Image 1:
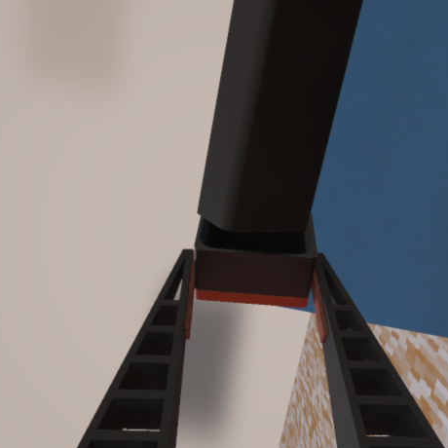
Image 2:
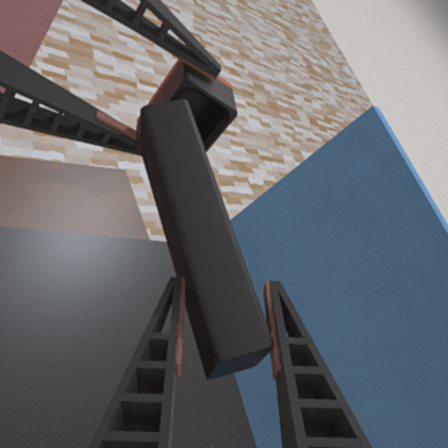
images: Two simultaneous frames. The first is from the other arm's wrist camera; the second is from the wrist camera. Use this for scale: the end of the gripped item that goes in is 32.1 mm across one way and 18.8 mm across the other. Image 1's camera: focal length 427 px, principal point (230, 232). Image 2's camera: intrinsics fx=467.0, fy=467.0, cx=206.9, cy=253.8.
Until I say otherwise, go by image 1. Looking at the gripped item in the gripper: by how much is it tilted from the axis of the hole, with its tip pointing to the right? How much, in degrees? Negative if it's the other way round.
-6.8

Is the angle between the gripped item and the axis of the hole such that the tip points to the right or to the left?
Left

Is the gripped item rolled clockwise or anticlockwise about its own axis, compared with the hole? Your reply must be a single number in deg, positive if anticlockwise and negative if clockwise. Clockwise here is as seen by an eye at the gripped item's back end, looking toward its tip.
+33.4

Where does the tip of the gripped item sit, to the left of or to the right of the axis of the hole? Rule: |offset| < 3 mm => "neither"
neither

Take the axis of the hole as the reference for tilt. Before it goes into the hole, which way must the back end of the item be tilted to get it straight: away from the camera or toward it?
The back end must be tilted 22.0° toward the camera.

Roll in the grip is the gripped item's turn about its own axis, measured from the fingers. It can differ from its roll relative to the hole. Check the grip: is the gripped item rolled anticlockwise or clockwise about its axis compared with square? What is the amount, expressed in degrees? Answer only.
Clockwise, 4.1 degrees

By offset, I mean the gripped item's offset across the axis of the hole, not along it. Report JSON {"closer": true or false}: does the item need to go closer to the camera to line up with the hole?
{"closer": false}
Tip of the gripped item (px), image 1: (252, 222)
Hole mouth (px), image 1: (256, 228)
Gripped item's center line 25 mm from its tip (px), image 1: (269, 142)
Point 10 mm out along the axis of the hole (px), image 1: (258, 205)
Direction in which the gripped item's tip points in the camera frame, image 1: [-0.19, 0.95, 0.27]
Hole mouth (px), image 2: (185, 132)
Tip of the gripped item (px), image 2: (163, 130)
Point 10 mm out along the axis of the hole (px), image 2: (186, 145)
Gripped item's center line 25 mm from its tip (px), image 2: (179, 181)
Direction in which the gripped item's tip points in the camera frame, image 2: [-0.29, -0.88, 0.37]
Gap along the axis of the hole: 11.6 mm
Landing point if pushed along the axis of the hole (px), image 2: (163, 114)
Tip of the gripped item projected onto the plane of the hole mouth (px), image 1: (249, 250)

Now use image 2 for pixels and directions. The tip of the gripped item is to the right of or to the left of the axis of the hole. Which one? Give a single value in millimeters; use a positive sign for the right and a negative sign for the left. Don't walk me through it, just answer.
-9.0

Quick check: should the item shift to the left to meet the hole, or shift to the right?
It should shift to the right.

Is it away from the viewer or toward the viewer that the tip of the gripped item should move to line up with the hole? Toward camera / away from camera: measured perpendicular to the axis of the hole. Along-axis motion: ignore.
Away

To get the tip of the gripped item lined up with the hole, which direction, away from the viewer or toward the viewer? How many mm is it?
Away, 8.7 mm
